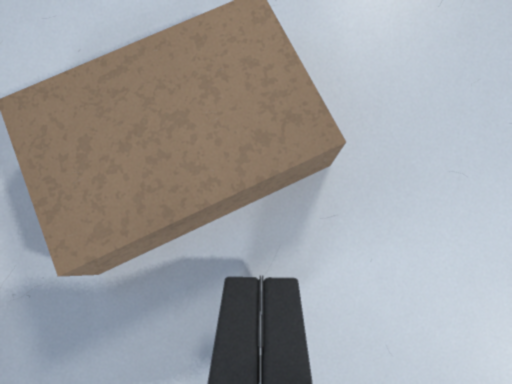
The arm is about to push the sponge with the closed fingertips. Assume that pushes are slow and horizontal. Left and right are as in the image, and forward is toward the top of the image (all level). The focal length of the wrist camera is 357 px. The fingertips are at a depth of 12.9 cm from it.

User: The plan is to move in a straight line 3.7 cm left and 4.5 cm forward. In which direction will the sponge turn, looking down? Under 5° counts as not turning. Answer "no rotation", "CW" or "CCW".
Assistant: CW
